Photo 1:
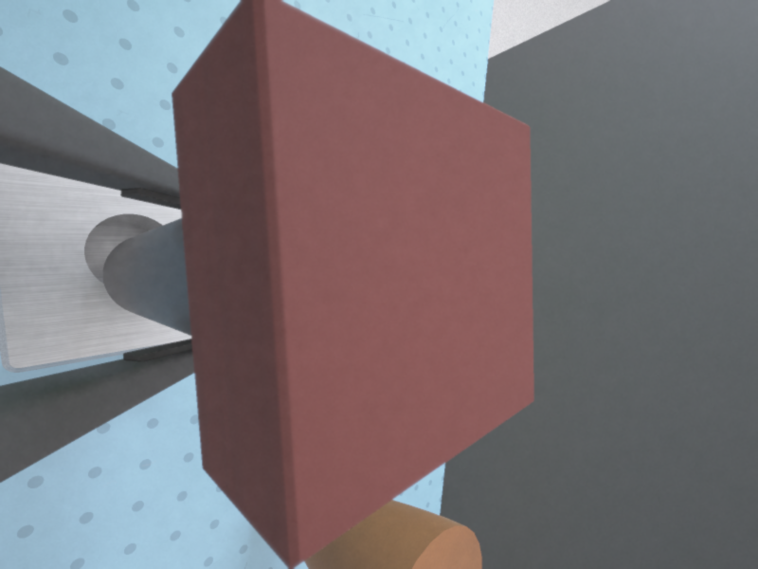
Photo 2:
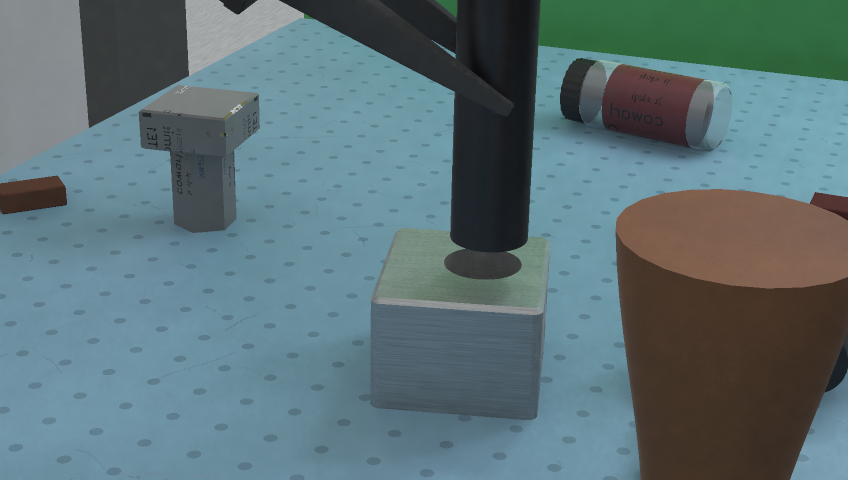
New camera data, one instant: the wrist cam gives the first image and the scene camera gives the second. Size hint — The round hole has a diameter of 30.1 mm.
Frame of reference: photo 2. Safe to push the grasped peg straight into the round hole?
No. Shift the grasped peg 2 mm left and 9 mm to the far side. Then slide it straight in.
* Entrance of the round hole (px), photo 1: (135, 253)
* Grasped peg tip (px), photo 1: (153, 275)
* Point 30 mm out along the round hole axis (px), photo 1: (153, 249)
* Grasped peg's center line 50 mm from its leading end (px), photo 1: (198, 275)
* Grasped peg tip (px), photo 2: (488, 236)
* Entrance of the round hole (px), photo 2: (482, 263)
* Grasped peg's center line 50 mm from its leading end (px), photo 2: (494, 109)
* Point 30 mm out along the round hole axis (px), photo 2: (485, 190)
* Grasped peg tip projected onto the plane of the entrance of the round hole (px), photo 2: (487, 272)
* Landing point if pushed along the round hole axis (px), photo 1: (144, 275)

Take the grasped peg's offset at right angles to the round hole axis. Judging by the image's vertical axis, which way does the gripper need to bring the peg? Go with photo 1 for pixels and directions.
Up

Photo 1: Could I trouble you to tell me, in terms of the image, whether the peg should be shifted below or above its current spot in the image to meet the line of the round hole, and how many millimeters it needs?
Above, 8 mm
